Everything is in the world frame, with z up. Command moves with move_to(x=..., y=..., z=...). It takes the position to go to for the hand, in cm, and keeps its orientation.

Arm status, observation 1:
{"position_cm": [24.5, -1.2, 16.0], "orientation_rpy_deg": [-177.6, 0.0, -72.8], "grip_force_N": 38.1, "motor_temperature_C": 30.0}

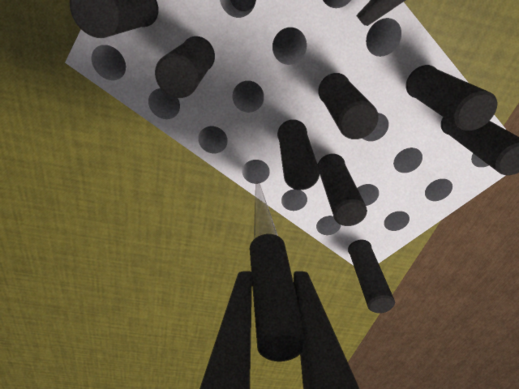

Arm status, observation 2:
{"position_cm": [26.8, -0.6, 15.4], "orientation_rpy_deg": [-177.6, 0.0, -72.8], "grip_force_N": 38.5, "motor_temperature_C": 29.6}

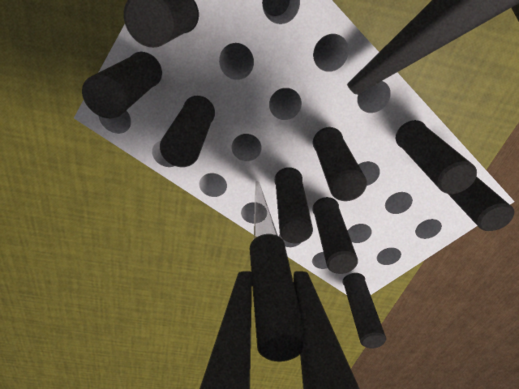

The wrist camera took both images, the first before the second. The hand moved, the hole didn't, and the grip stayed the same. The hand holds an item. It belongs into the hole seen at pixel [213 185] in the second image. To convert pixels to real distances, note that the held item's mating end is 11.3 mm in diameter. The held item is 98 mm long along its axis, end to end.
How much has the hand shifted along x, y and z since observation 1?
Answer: [2.3, 0.6, -0.6]
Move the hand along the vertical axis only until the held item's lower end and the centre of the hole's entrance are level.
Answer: move_to(x=26.8, y=-0.6, z=15.4)
